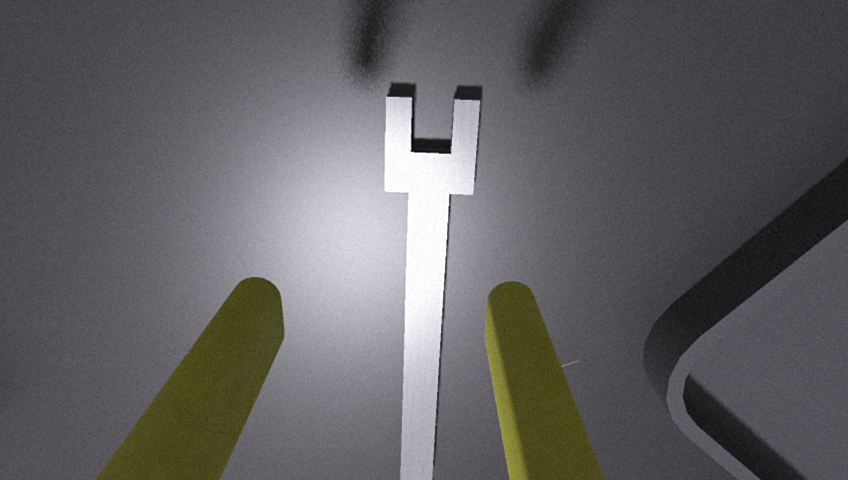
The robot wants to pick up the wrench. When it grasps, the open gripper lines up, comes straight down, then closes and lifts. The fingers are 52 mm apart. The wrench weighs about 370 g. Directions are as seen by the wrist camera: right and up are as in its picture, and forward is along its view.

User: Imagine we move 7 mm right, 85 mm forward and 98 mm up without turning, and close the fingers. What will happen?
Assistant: The fingers miss it, and close on air.

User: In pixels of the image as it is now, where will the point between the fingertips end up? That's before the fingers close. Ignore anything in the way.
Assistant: (416, 51)
